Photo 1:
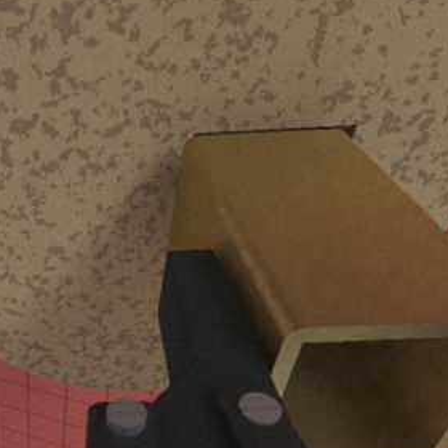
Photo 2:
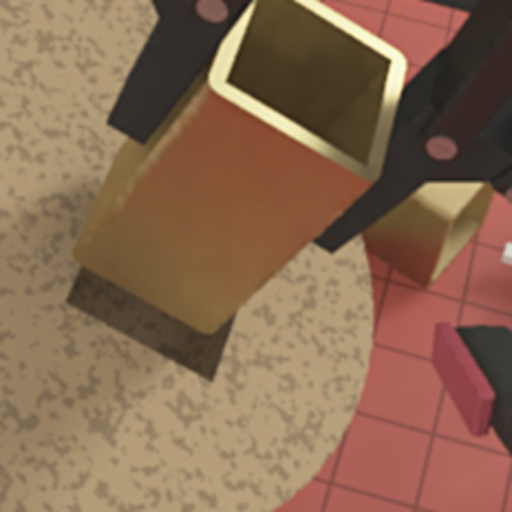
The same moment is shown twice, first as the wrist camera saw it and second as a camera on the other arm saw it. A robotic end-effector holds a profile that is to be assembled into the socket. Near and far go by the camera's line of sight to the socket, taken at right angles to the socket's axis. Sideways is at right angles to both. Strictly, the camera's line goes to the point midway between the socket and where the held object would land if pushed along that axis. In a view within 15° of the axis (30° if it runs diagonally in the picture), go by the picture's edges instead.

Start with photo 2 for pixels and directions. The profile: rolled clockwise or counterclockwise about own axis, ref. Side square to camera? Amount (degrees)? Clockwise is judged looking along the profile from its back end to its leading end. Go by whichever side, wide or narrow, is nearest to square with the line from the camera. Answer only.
Counterclockwise, 16°
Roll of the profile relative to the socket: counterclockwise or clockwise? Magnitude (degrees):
0°
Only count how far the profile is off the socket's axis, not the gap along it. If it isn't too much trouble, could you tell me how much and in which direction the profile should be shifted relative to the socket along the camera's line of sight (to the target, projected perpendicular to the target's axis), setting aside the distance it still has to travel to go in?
1.8 mm toward the camera
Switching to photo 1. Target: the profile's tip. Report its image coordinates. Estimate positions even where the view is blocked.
[248, 204]
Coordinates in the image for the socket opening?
[256, 199]
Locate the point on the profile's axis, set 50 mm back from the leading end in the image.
[358, 386]
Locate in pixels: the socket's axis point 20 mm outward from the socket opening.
[289, 254]
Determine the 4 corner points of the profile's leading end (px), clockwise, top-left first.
[185, 136], [349, 128], [302, 262], [164, 268]
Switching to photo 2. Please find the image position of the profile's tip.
[166, 237]
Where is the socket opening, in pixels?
[165, 277]
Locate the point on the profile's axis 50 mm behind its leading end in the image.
[301, 84]
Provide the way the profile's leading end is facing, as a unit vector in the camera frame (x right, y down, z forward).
[-0.36, 0.53, 0.77]
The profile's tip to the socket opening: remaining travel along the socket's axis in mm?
6.8 mm
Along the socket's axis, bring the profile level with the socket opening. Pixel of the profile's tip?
[151, 253]
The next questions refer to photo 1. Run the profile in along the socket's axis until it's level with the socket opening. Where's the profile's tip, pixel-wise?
[238, 187]
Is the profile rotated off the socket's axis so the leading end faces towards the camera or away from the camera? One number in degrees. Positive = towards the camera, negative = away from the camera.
-1
